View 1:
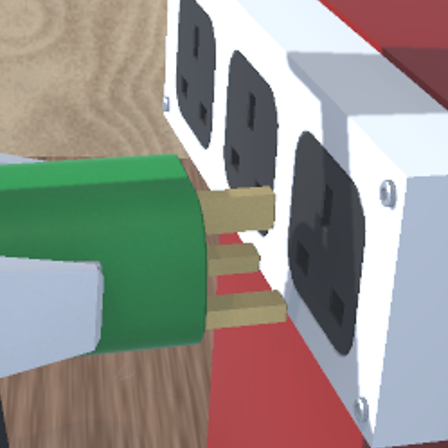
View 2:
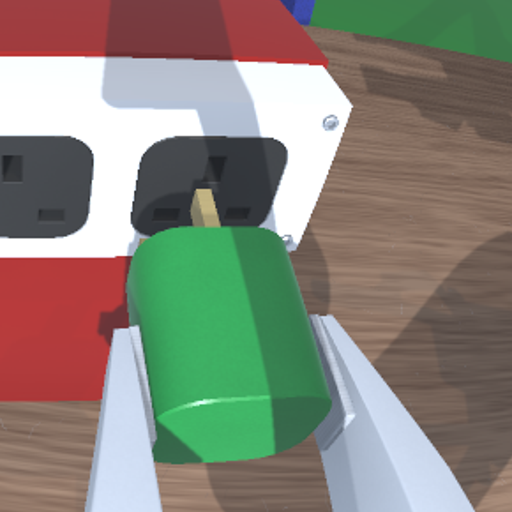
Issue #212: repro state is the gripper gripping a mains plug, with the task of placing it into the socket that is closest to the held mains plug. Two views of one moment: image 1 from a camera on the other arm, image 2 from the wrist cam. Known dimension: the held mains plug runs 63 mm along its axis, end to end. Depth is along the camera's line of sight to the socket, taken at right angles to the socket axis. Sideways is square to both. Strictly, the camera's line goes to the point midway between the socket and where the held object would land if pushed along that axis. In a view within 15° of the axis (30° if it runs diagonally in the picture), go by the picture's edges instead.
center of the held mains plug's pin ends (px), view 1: (271, 240)
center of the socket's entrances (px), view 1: (322, 241)
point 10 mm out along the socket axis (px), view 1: (276, 244)
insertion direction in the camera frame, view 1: [0.96, -0.06, 0.28]
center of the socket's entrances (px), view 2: (209, 190)
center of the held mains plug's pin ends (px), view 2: (194, 218)
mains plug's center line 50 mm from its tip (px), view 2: (227, 382)
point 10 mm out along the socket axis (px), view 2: (217, 215)
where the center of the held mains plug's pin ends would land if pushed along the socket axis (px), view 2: (187, 196)
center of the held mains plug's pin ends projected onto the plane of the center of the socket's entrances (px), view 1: (312, 237)
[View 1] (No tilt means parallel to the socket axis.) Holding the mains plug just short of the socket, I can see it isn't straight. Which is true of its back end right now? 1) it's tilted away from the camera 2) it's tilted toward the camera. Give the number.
1
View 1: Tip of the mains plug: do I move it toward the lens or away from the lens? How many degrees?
Away from the lens, 3°
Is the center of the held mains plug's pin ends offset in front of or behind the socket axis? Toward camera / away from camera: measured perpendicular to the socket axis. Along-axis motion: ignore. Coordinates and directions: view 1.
behind
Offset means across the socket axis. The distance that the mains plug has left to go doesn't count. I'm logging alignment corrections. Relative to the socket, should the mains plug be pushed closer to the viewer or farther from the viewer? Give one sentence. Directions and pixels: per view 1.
It should be pushed closer to the viewer.
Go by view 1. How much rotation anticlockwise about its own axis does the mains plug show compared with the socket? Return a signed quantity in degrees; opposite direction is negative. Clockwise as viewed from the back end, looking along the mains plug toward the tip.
0
